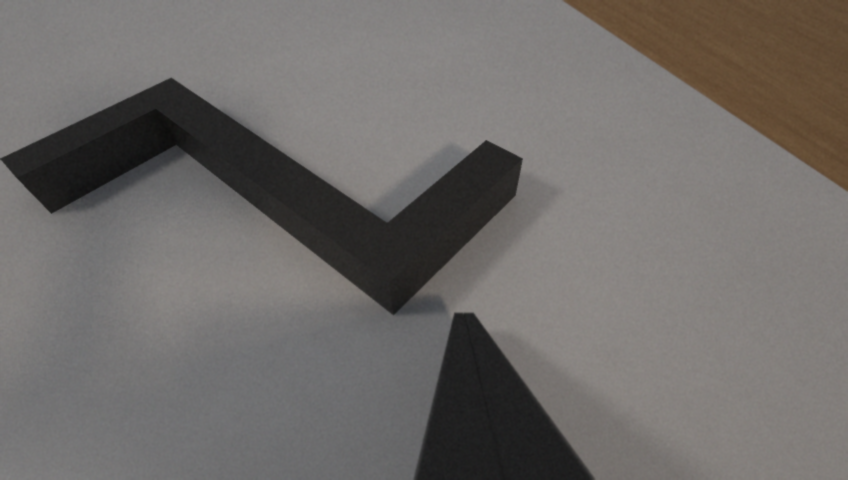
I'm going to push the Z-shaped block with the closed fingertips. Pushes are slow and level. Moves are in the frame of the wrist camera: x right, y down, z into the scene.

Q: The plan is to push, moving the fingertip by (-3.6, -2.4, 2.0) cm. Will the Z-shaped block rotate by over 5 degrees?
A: No
